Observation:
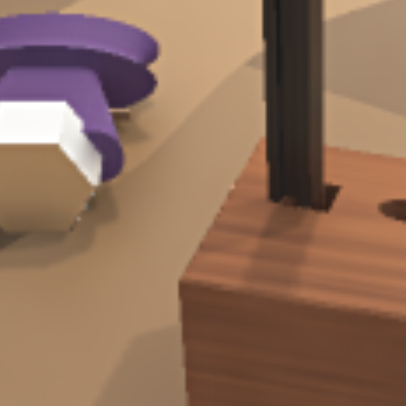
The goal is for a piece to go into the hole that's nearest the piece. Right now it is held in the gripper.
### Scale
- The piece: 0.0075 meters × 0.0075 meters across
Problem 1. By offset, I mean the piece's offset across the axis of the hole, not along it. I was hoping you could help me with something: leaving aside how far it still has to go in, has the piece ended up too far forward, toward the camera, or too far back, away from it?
forward
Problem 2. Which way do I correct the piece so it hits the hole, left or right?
right
